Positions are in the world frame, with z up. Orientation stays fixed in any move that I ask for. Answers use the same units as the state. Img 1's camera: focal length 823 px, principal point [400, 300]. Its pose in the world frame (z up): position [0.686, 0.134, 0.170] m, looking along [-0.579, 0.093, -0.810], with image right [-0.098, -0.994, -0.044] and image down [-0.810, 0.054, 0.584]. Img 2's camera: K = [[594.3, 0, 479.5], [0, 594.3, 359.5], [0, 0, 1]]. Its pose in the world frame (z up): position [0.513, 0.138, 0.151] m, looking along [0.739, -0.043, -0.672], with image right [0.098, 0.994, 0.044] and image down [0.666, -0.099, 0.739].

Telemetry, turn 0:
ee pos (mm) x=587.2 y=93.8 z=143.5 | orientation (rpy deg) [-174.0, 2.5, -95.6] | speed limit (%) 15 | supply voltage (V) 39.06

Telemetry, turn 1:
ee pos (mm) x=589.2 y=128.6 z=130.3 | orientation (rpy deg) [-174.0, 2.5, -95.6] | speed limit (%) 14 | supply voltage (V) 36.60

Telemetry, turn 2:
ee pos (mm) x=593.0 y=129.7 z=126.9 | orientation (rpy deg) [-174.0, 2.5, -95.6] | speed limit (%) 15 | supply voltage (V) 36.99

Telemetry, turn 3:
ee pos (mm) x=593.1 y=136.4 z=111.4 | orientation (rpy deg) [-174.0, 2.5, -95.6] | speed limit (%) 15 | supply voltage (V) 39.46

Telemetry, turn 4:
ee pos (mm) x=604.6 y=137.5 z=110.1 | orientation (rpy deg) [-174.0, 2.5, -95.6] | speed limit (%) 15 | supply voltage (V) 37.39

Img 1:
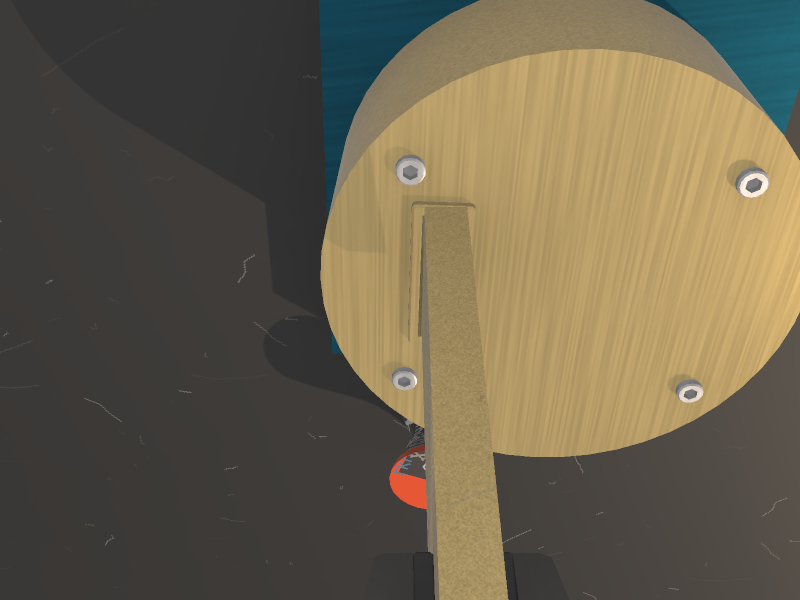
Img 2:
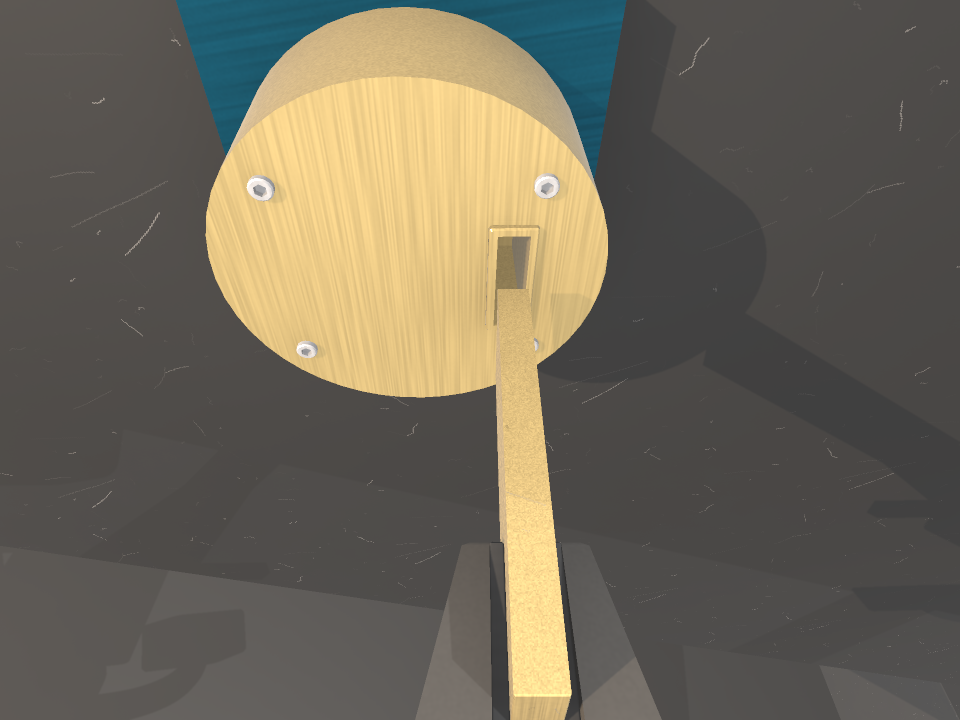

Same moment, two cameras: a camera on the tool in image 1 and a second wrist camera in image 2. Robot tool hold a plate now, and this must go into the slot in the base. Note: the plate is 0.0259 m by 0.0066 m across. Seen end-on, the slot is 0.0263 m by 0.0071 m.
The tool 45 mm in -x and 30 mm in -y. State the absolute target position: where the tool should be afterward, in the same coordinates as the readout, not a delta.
x=559.6 y=107.5 z=110.1

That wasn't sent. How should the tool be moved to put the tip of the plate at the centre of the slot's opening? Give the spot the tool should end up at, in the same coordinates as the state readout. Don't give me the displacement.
x=596.9 y=138.6 z=101.4

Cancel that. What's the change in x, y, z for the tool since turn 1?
x=15.4 y=8.9 z=-20.2
